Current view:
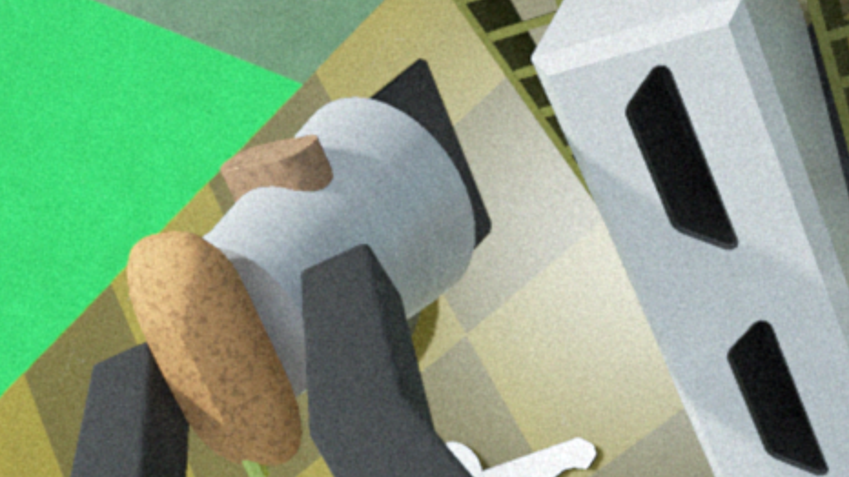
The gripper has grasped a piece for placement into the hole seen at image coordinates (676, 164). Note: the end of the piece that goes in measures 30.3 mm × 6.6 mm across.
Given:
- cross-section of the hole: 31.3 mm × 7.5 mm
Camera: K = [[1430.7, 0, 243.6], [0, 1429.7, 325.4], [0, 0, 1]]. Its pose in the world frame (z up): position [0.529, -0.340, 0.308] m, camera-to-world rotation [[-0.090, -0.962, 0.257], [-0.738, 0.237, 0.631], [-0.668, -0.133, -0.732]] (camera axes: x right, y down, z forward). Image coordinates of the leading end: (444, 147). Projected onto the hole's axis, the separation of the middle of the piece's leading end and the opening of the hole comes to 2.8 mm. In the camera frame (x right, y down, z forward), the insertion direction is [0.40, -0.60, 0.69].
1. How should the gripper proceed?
Swing the piece's rear end 11° to the right, pivoting on its leading end. Move the piece 32.6 mm to the right and 12.4 mm nearer to the camera. Then guide it straight in.
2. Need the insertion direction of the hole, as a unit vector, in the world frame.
[0.72, 0.00, -0.70]
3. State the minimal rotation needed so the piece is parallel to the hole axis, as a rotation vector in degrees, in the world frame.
[6, -8, 6]
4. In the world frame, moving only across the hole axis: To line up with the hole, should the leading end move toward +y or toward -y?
-y
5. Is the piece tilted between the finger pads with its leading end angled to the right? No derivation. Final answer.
Yes
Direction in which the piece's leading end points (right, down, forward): [0.58, -0.52, 0.63]
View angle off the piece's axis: 40°
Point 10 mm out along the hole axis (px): (663, 200)
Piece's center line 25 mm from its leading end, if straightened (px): (391, 235)
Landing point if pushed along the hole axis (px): (449, 138)
